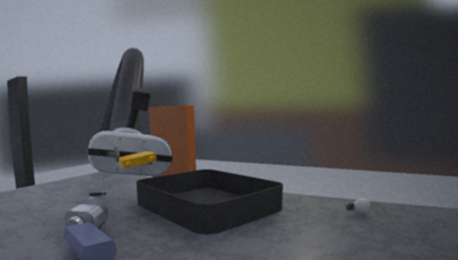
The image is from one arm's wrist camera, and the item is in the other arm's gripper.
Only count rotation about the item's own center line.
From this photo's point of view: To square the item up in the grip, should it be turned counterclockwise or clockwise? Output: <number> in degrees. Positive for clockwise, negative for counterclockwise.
18

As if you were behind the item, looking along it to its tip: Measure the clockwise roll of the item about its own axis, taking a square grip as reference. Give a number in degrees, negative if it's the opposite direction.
18

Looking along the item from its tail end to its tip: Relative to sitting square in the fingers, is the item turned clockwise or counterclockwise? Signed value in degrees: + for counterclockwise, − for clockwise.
-18

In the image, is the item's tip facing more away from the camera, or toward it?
toward
